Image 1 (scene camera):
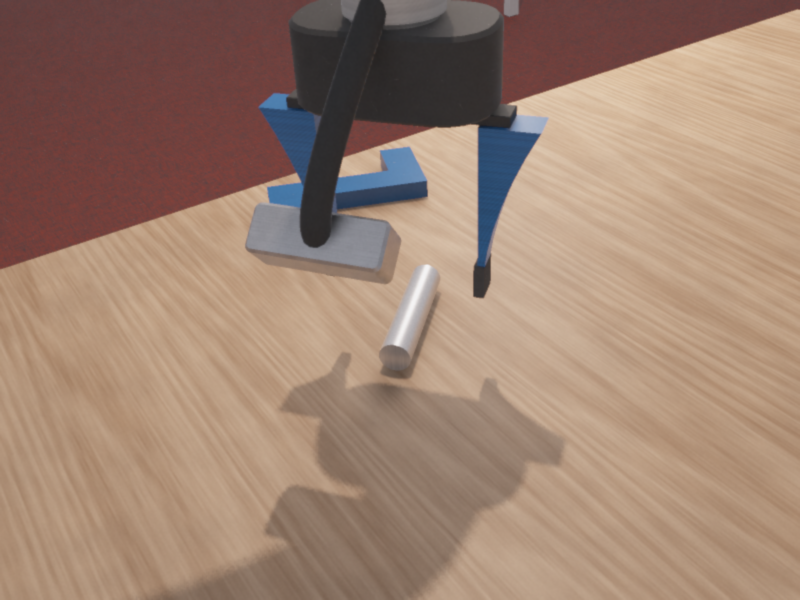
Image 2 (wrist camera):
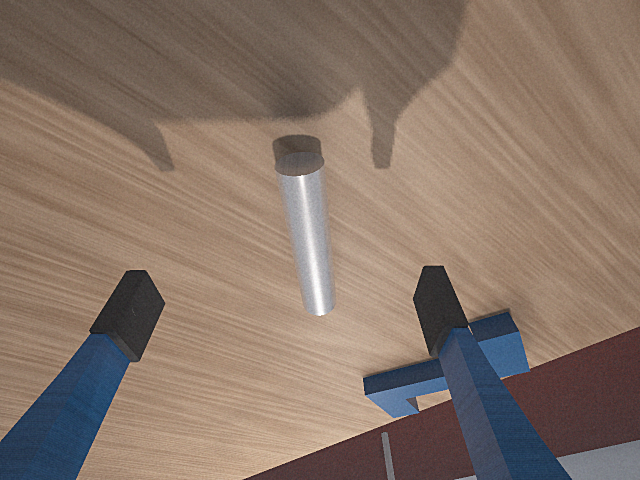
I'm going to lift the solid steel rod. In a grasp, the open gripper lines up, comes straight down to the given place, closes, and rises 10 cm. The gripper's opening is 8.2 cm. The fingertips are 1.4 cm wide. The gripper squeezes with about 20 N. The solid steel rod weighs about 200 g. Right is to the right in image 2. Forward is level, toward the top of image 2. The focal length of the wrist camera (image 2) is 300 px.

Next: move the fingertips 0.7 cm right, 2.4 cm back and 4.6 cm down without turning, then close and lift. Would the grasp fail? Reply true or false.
false
